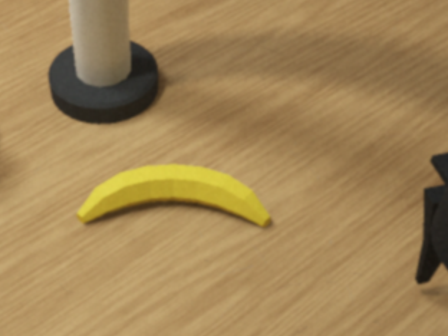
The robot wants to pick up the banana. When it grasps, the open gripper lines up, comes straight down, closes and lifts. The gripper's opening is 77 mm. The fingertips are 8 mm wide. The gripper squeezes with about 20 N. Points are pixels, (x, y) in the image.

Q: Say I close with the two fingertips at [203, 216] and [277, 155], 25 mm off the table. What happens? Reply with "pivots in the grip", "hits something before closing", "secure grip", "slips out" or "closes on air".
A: closes on air
